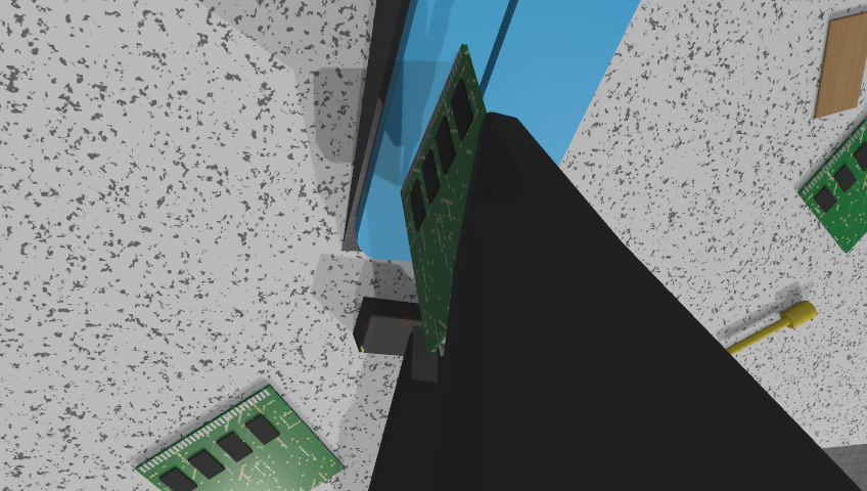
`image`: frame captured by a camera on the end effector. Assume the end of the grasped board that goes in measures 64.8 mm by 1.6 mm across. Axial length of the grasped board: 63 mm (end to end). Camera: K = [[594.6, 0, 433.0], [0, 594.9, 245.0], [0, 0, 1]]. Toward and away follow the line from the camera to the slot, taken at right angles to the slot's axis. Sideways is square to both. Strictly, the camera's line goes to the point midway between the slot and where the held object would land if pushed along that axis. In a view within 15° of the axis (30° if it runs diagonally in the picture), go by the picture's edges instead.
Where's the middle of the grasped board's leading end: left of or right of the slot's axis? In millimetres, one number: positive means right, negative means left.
-24.7

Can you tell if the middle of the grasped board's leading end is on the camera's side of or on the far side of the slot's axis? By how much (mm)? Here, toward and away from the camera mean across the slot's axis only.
far side, 1.3 mm

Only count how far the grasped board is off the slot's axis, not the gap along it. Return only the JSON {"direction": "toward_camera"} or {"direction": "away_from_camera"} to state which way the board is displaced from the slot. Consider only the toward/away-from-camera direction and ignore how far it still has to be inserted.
{"direction": "away_from_camera"}

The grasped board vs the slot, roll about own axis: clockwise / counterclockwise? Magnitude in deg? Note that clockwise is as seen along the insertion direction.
counterclockwise, 1.0 degrees

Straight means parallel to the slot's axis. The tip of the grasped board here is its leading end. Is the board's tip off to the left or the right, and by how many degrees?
The right, 9.2°

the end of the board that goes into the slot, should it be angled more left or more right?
left

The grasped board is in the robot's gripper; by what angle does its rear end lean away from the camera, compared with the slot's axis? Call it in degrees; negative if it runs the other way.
+10.3

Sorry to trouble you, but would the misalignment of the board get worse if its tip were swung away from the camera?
No

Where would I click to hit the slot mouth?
(488, 71)

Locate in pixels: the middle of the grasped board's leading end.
(429, 127)

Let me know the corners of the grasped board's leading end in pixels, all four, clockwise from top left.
(460, 46), (465, 47), (405, 189), (400, 189)

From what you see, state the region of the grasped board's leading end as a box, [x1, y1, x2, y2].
[400, 46, 465, 189]

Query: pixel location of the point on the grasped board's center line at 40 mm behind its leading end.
(451, 231)

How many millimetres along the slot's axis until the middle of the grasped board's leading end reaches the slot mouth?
9.3 mm

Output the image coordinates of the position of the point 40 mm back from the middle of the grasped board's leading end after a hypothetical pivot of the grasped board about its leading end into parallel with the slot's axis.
(463, 207)

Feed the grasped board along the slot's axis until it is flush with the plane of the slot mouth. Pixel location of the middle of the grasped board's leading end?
(422, 112)
